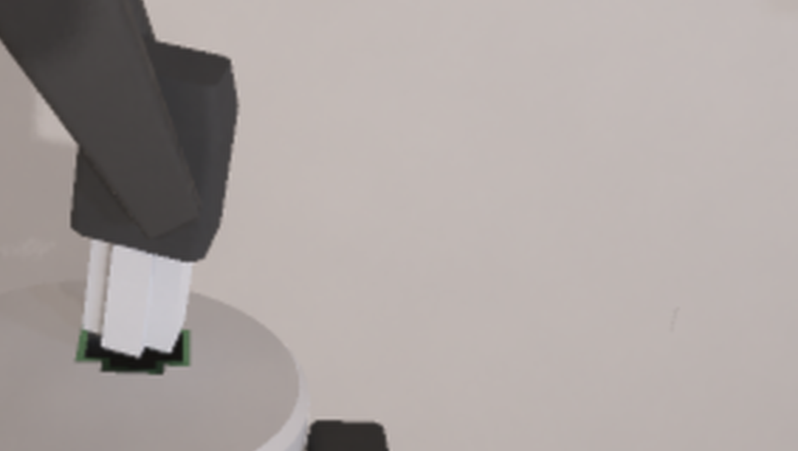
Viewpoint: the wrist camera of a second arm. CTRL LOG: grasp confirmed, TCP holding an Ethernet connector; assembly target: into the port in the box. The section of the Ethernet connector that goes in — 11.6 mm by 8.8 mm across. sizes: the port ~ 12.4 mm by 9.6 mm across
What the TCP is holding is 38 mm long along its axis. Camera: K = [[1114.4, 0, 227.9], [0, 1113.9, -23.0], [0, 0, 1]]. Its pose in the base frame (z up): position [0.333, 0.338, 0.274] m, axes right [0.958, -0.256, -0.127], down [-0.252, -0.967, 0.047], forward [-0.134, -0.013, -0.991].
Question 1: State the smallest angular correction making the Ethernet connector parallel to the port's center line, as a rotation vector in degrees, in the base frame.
[-9, 3, 5]
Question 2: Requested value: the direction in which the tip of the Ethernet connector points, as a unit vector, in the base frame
[-0.41, -0.87, -0.28]
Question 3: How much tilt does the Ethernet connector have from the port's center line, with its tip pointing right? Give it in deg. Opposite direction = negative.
-3
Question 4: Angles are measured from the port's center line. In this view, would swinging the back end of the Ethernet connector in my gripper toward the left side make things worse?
No
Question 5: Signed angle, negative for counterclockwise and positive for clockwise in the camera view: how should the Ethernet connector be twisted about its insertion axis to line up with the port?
-15°
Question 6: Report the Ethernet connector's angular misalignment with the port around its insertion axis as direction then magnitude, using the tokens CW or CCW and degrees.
CW 15
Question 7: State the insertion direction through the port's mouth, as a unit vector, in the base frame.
[-0.34, -0.93, -0.12]
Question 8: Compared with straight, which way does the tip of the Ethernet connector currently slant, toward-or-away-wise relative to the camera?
Away from the camera
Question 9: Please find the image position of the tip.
(133, 326)
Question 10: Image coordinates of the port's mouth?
(134, 345)
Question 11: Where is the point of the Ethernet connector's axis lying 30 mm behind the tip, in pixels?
(160, 119)
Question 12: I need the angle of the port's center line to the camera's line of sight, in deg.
61°
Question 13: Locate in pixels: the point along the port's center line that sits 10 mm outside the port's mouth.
(139, 272)
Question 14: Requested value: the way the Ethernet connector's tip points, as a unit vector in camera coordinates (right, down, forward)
[-0.13, 0.93, 0.34]
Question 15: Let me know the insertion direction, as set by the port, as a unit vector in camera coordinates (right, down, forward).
[-0.07, 0.98, 0.18]
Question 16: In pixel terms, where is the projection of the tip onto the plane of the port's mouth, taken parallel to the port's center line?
(132, 344)
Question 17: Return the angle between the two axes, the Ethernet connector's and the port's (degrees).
11°
